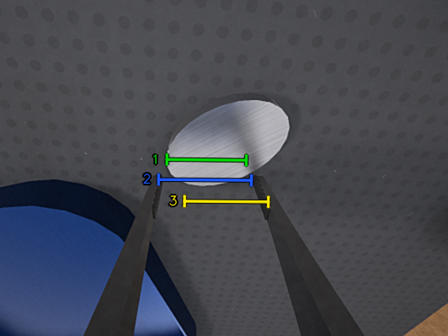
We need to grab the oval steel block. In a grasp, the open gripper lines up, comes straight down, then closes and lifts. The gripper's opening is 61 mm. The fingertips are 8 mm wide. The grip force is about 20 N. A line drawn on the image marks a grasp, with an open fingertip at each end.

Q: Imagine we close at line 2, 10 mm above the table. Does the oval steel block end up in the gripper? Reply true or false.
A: false
